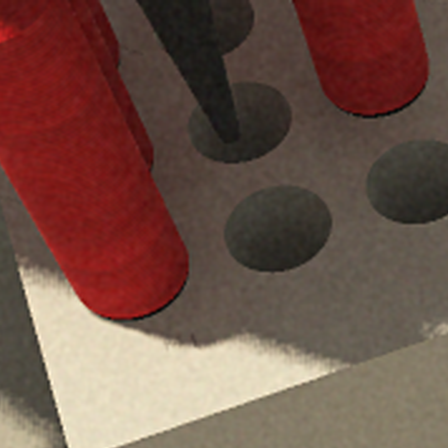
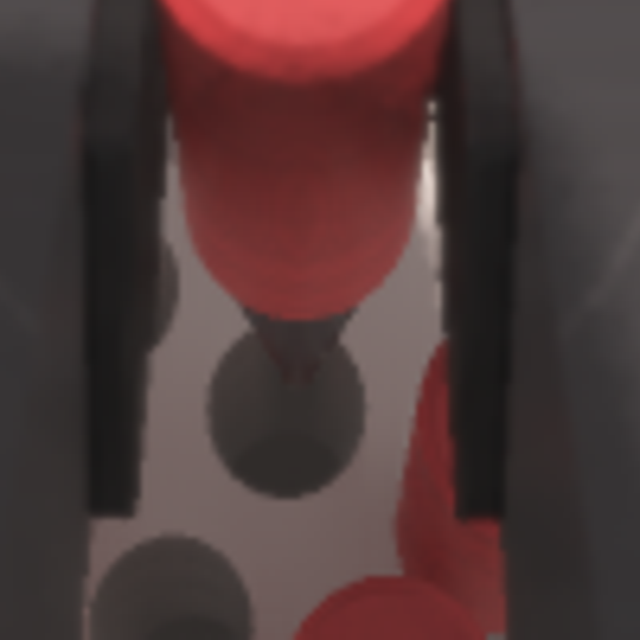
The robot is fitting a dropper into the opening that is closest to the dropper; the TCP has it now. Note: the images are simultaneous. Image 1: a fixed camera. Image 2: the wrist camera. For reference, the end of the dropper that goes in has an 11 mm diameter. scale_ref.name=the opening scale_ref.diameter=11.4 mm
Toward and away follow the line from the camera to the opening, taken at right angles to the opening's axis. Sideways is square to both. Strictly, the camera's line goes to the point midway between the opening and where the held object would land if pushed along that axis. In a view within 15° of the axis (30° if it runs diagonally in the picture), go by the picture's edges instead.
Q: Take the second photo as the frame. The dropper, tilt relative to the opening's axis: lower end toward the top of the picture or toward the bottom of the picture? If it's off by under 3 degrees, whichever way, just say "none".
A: none
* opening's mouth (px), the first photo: (278, 228)
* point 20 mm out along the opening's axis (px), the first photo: (226, 98)
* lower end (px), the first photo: (230, 134)
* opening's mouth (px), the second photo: (286, 407)
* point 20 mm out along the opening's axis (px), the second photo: (285, 345)
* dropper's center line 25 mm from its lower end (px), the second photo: (299, 277)
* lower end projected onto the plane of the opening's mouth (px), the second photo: (297, 414)
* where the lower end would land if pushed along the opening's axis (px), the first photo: (269, 231)
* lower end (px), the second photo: (297, 369)
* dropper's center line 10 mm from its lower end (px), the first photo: (201, 63)

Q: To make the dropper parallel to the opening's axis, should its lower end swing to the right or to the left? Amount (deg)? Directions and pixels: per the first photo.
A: 0 degrees
